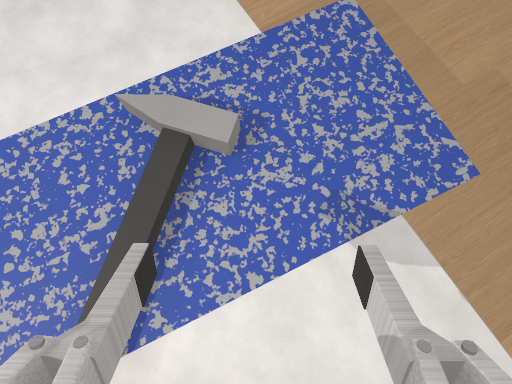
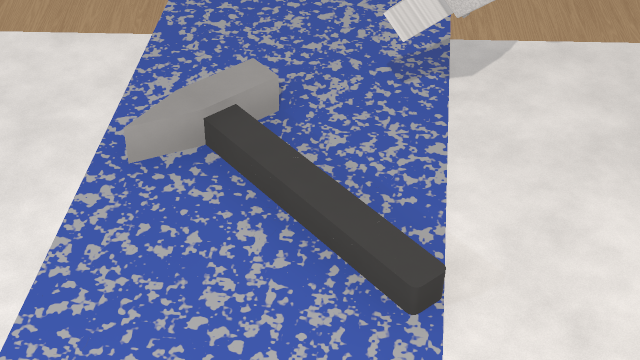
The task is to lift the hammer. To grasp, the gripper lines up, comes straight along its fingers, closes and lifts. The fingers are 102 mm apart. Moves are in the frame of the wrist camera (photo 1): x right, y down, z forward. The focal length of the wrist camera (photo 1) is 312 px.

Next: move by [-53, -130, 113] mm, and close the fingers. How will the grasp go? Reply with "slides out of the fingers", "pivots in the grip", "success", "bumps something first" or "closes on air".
closes on air

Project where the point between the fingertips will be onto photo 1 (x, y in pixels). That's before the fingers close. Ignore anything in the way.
[194, 82]

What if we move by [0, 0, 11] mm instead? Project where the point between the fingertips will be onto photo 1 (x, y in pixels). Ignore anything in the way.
[254, 255]

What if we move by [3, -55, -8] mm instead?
[261, 149]

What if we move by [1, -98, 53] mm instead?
[256, 98]

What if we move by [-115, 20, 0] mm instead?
[27, 298]
